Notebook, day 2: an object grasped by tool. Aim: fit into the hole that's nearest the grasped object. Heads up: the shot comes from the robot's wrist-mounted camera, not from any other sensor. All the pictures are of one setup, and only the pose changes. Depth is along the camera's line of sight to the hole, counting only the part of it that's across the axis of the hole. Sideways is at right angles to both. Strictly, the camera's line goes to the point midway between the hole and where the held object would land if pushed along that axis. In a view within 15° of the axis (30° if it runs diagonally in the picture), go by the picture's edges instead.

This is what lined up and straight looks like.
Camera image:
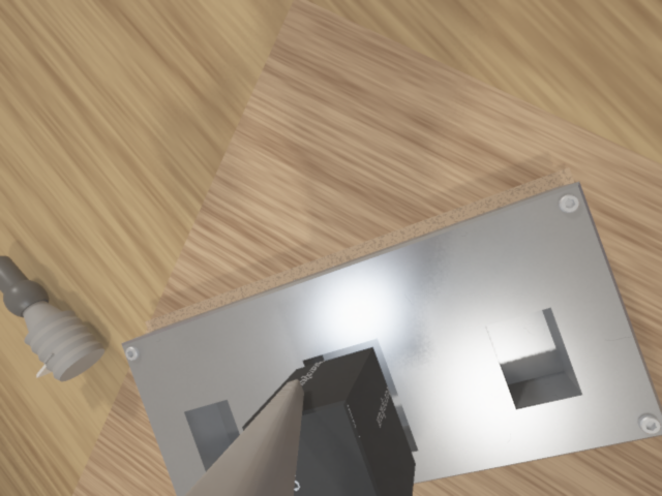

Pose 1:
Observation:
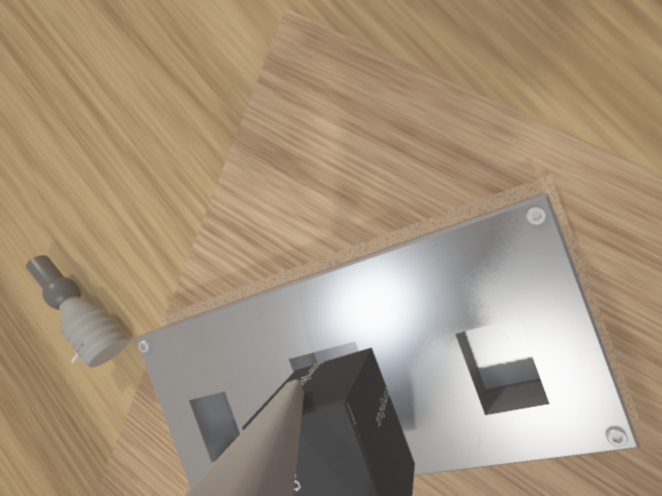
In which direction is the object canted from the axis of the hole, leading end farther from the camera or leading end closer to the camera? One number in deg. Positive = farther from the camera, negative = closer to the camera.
+6
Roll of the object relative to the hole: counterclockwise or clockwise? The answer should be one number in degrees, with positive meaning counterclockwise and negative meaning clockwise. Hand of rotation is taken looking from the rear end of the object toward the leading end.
0
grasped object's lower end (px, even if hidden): (353, 414)
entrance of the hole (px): (339, 402)
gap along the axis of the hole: 13.8 mm

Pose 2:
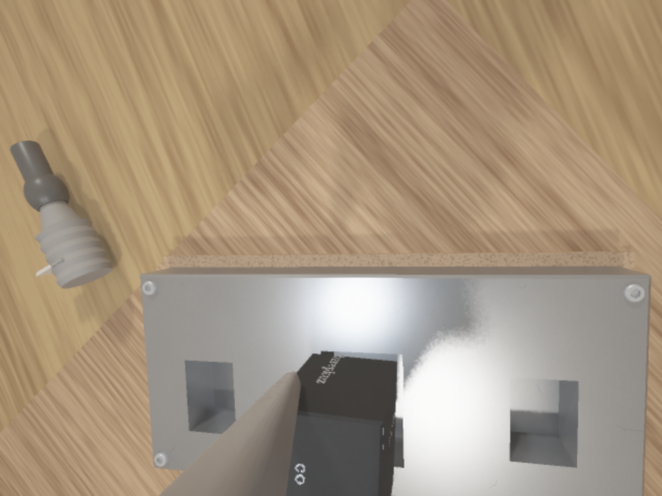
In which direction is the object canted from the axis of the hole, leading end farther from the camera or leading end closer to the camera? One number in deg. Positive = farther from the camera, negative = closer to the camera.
0
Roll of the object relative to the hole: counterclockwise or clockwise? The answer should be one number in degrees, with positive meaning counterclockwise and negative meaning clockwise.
-3
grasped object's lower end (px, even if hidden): (353, 414)
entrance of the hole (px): (362, 408)
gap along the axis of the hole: 9.3 mm

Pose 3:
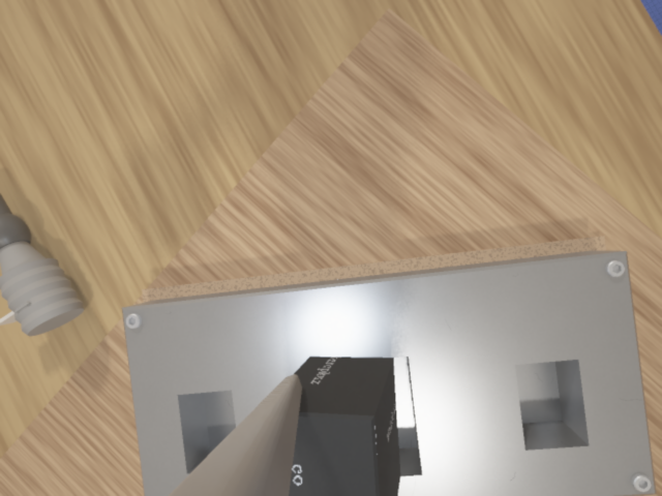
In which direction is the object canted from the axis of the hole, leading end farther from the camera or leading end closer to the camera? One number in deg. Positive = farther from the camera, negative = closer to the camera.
-5
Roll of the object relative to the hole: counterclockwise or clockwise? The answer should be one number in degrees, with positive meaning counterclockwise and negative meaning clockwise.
-4
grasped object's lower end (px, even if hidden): (355, 414)
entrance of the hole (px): (373, 419)
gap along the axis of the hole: 5.7 mm

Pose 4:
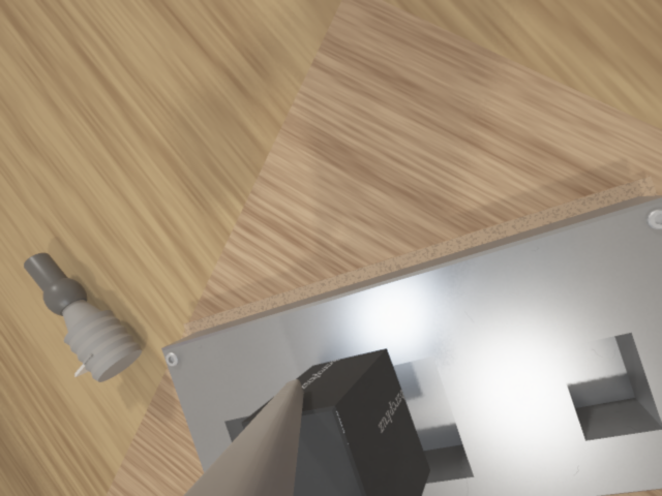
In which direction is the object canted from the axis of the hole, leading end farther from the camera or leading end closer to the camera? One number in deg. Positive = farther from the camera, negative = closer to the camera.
-3
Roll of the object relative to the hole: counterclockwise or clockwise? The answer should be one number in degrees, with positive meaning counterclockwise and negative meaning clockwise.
+1
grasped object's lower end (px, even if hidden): (369, 414)
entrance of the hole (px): (410, 424)
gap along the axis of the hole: 4.6 mm

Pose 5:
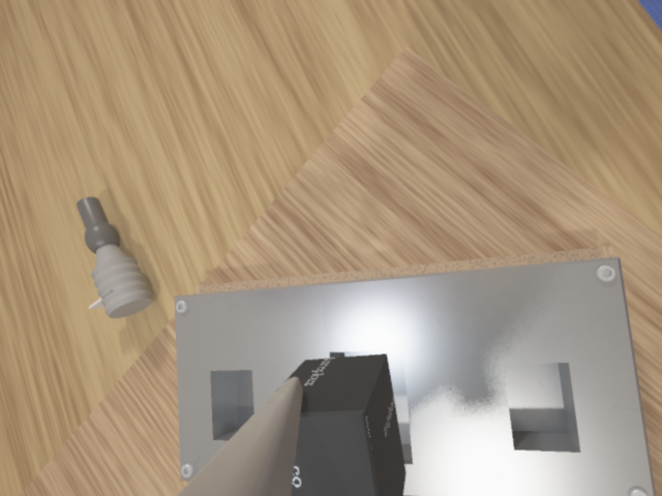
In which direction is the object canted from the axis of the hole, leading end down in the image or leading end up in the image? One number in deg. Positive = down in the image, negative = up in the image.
-10
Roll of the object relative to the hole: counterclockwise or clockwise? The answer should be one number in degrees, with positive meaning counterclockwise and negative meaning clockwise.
+2
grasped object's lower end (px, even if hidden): (355, 414)
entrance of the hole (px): (369, 406)
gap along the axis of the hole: 20.7 mm

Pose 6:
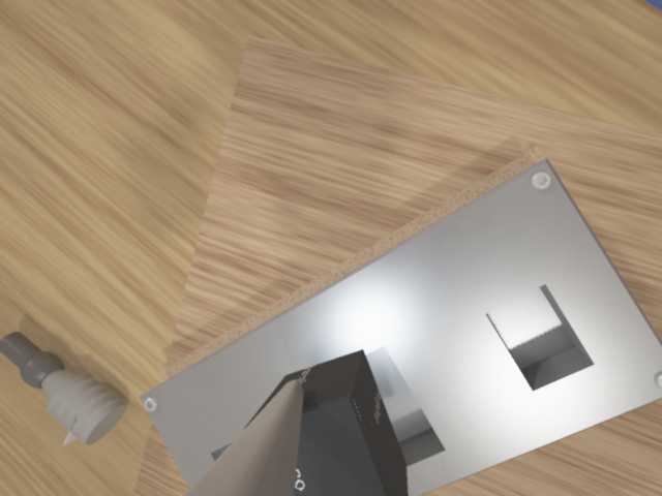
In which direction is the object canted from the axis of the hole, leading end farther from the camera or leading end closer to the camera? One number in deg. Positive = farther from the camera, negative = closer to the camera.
+5
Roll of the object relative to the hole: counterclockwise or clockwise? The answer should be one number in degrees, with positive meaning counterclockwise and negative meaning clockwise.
-10
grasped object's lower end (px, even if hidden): (345, 417)
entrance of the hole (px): (378, 414)
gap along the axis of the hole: 9.3 mm

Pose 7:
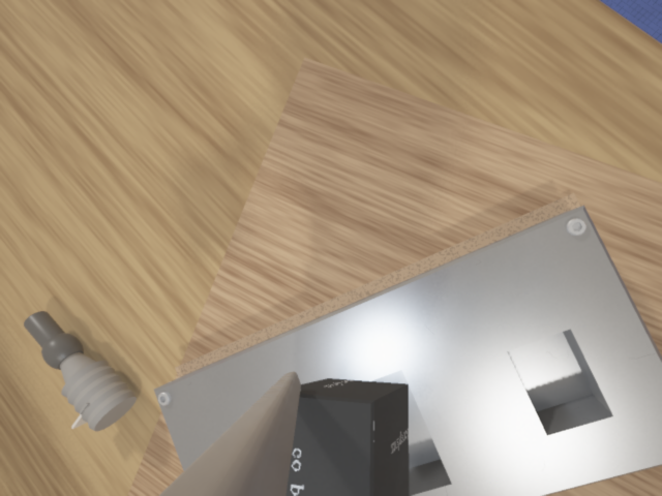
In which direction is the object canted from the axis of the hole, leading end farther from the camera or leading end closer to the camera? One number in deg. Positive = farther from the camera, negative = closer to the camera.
+9
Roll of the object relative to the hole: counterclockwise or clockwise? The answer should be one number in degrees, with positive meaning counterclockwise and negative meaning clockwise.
-22
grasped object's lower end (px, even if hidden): (366, 444)
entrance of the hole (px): (388, 438)
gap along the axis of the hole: 11.6 mm
